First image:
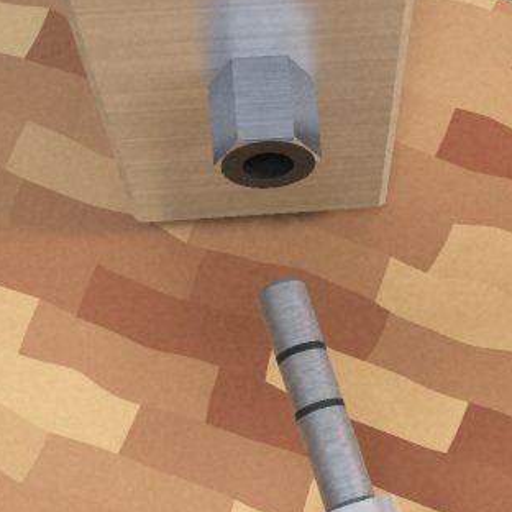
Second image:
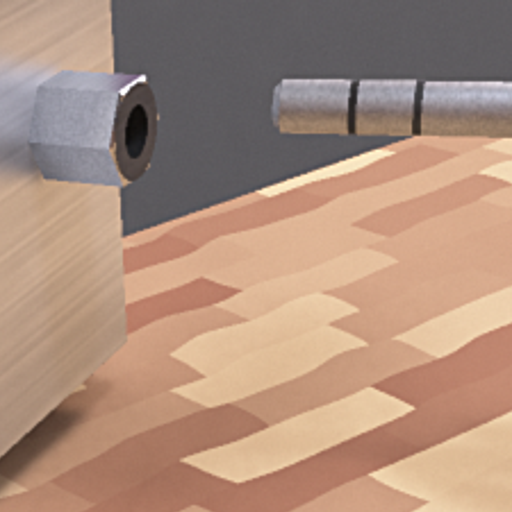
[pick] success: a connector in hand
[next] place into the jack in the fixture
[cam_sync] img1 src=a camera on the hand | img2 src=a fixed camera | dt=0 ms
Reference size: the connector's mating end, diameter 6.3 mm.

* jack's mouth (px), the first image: [268, 165]
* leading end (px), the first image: [278, 285]
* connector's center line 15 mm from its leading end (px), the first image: [315, 396]
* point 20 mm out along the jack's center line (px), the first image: [280, 309]
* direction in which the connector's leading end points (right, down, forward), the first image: [-0.31, -0.94, 0.14]
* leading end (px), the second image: [275, 105]
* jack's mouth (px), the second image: [136, 131]
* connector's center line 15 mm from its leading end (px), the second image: [402, 108]
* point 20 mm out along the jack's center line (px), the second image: [285, 143]
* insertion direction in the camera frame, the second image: [-0.86, -0.19, 0.47]
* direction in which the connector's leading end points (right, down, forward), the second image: [-0.95, -0.09, 0.29]
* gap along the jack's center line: 0.019 m
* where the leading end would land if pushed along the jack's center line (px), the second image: [134, 95]
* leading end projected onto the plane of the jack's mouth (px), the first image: [267, 147]
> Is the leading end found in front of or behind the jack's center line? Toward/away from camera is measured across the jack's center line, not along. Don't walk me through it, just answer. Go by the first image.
in front
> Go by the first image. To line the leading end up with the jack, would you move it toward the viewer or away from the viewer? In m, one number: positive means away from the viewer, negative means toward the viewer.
0.005
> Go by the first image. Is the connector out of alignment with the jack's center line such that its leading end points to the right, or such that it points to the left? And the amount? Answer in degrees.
13 degrees left
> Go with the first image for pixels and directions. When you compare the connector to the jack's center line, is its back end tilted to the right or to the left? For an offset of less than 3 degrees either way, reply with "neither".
right
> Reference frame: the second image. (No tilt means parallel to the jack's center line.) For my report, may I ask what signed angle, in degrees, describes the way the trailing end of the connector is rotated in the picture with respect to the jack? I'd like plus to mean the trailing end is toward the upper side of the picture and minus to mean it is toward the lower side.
+3°
